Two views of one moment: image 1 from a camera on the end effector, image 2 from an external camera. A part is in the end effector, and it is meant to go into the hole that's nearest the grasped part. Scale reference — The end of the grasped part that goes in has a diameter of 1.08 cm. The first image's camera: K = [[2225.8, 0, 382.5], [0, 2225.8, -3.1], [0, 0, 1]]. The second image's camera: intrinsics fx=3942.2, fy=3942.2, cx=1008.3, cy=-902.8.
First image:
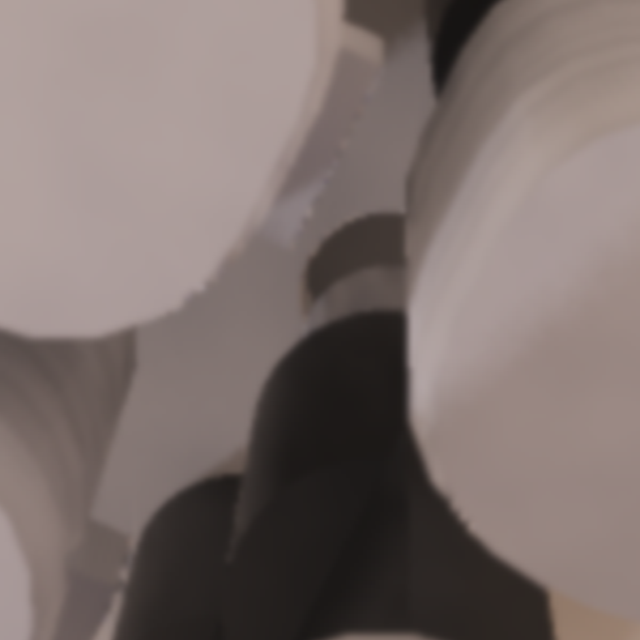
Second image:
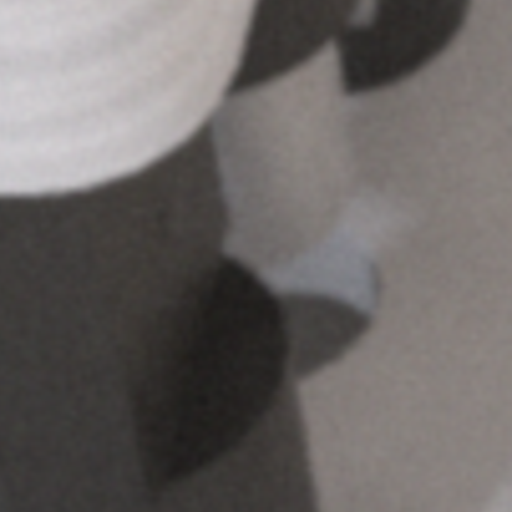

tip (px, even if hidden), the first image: (388,347)
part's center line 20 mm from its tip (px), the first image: (387,474)
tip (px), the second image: (253,198)
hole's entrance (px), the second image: (271,299)
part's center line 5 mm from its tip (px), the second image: (241,131)
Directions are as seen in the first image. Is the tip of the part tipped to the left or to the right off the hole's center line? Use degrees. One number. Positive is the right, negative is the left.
0
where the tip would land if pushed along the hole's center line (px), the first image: (388,304)
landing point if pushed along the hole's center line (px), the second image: (272,307)
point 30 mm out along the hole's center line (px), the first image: (390,476)
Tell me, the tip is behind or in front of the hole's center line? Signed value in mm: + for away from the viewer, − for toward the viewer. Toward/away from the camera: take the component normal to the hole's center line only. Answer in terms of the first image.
0.6
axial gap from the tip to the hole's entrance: 8.4 mm
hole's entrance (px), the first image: (389,296)
